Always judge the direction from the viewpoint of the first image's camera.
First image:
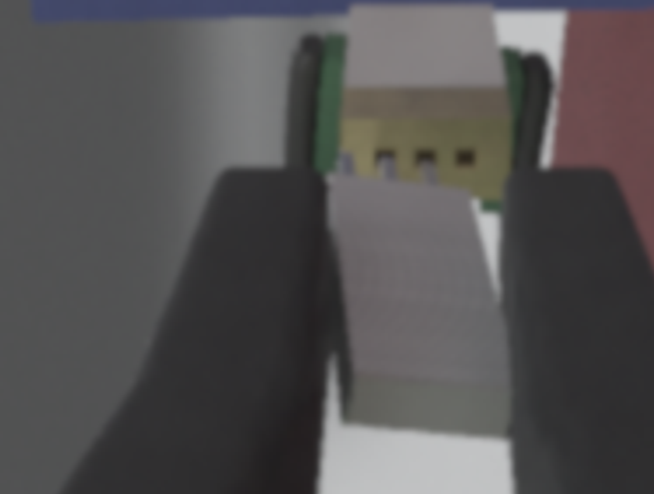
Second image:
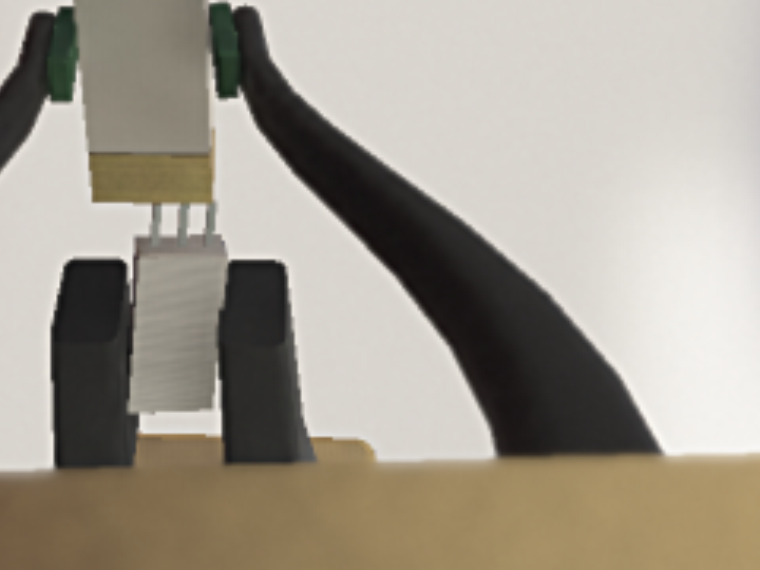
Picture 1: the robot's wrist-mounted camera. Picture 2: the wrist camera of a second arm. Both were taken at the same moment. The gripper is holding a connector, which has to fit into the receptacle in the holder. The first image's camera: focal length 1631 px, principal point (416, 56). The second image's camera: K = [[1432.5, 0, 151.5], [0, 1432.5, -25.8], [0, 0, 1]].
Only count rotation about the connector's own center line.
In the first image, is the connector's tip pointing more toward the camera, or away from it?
Away

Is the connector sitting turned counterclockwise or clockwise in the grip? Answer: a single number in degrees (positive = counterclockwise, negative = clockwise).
-12

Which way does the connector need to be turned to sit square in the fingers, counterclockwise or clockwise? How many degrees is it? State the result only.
Counterclockwise, 12°
